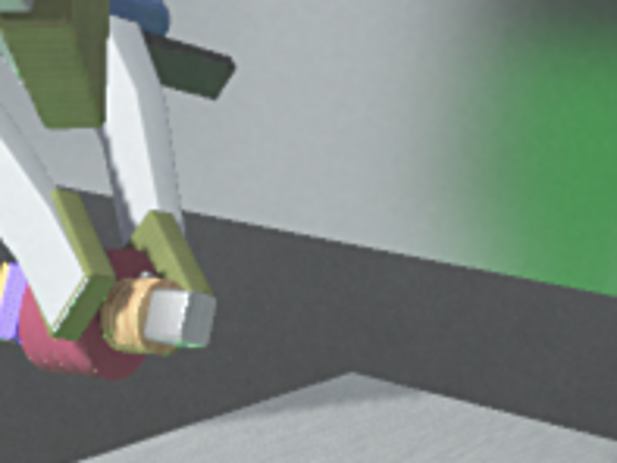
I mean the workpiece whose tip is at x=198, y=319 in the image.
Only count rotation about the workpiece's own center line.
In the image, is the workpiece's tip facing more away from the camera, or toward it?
toward
